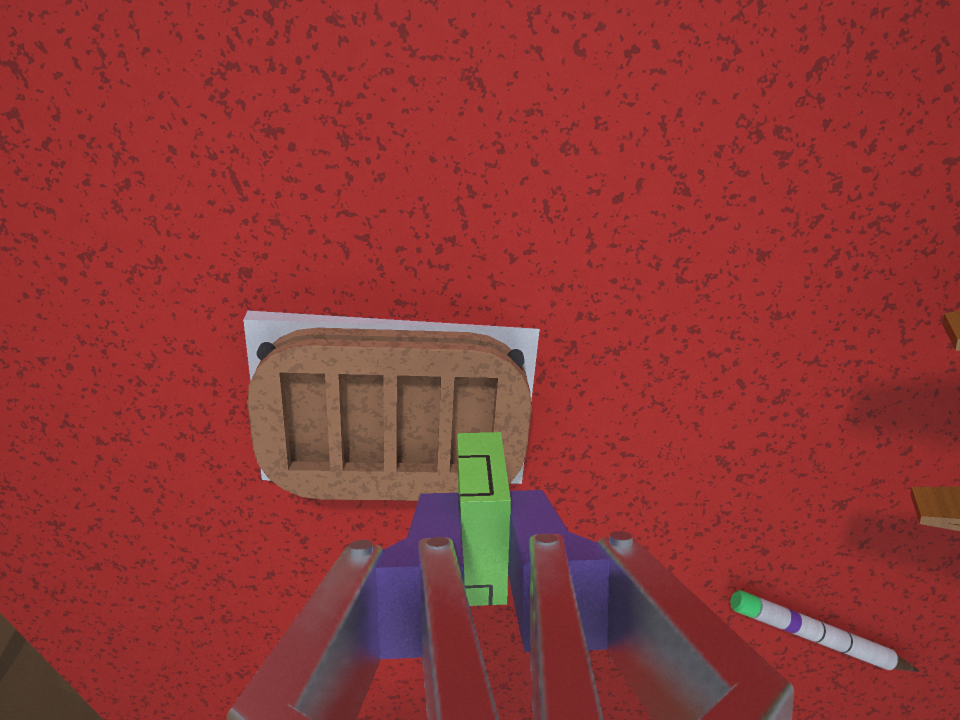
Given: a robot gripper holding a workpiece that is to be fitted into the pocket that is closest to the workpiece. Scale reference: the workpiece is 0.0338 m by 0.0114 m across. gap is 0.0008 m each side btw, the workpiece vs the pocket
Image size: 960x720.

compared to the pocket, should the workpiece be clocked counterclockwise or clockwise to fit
clockwise
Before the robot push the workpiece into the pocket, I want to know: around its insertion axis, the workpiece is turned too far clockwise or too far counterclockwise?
Too far counterclockwise
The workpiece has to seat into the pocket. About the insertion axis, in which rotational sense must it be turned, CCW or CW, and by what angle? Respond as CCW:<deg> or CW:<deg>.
CW:3.2
